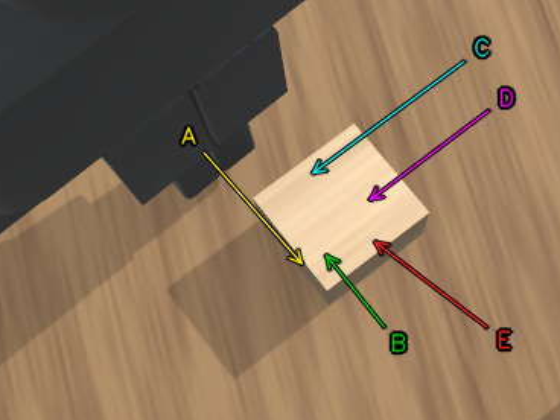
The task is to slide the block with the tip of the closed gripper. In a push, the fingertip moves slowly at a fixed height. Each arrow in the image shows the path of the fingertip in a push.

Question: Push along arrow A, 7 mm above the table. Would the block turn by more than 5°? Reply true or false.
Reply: true
